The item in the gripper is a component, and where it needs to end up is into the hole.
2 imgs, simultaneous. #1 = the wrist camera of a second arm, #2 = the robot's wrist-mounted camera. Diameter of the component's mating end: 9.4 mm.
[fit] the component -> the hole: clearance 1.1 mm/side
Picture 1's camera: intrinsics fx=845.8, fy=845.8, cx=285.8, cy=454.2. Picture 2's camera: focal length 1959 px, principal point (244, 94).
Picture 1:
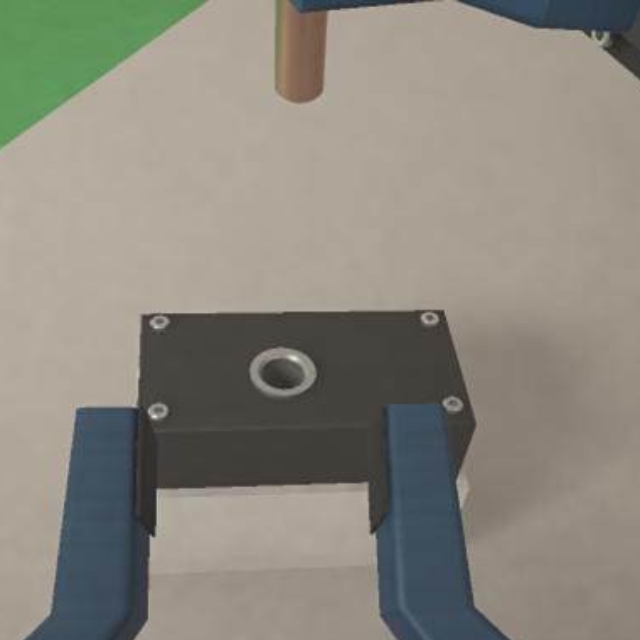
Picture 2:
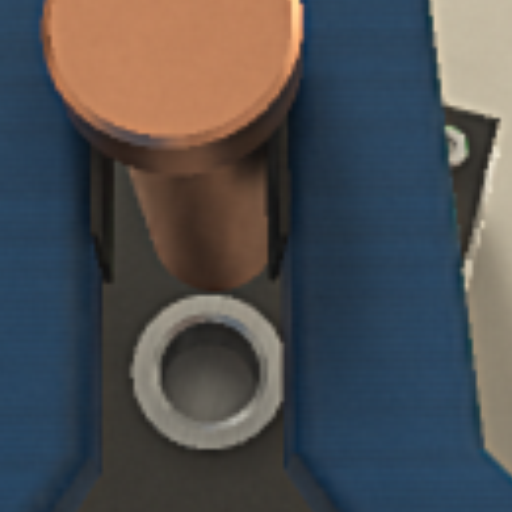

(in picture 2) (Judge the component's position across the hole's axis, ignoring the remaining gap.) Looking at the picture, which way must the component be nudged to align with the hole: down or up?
Down
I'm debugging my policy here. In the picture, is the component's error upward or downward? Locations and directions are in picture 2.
Upward
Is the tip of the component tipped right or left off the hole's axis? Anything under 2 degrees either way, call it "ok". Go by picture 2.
right
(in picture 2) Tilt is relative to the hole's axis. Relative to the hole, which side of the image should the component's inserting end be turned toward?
Left
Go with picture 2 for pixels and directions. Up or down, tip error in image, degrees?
Down 4°
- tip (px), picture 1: (299, 91)
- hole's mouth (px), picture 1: (283, 371)
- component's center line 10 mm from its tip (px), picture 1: (300, 41)
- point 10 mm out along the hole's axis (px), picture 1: (285, 343)
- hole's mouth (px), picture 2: (209, 371)
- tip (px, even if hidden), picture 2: (215, 232)
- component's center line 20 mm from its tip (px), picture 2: (199, 154)
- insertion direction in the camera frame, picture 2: [-0.02, 0.26, 0.97]
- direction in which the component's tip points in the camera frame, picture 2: [0.04, 0.32, 0.95]
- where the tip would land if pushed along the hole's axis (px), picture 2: (208, 361)
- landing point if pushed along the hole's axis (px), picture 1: (279, 372)
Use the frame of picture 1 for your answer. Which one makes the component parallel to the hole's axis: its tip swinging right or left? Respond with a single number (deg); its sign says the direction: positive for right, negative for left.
-2
